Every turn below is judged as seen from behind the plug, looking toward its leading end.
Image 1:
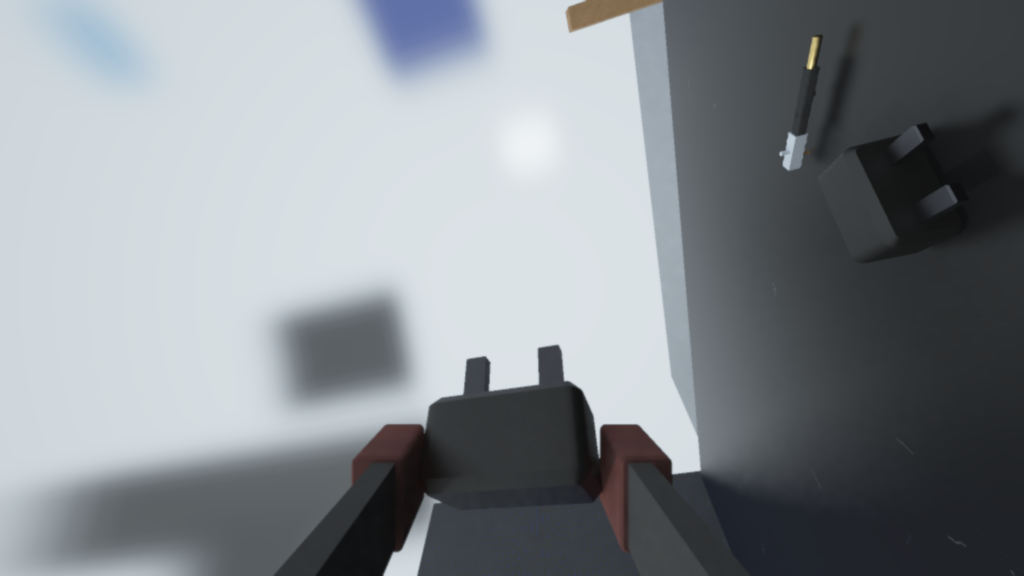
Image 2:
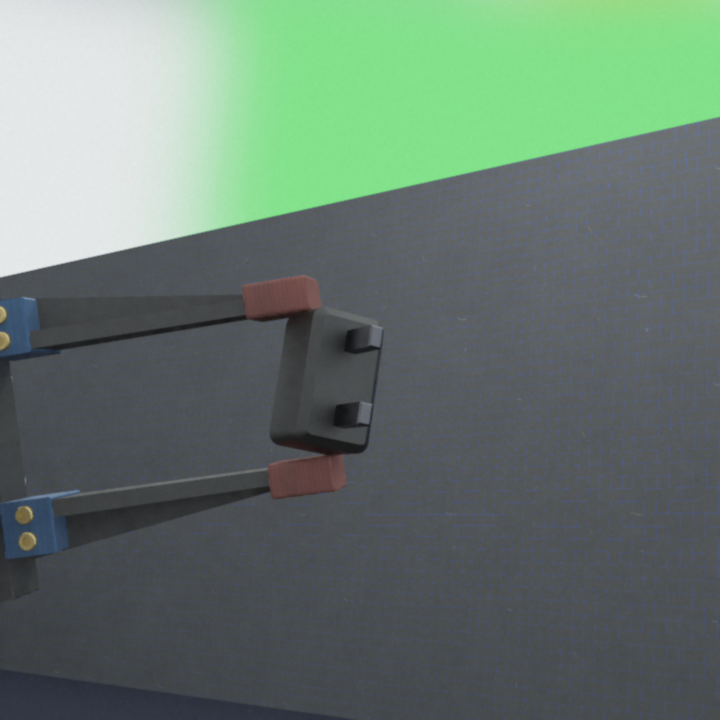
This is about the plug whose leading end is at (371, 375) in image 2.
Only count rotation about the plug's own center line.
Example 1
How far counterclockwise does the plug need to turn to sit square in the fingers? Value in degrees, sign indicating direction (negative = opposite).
-18
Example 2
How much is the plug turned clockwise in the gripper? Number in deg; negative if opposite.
-18
